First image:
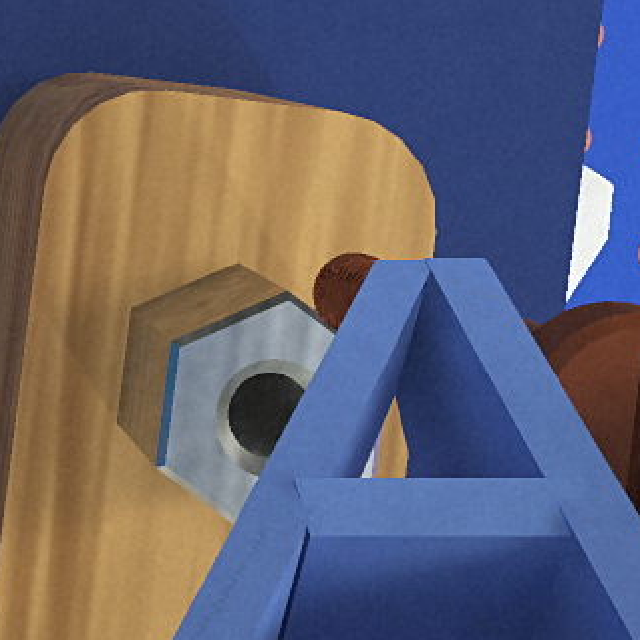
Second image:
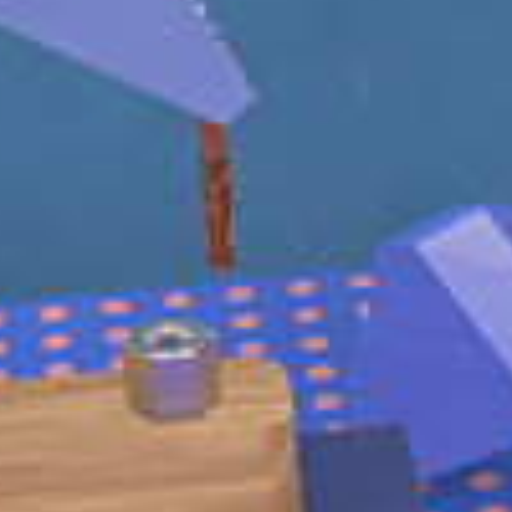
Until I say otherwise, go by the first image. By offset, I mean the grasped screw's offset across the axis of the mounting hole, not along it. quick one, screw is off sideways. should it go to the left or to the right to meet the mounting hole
to the left

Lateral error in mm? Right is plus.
1.0 mm

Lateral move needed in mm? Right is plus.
-1.0 mm

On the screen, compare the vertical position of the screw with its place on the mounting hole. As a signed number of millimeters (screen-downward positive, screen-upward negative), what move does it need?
+8.2 mm

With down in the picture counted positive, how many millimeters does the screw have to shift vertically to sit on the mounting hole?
8.2 mm
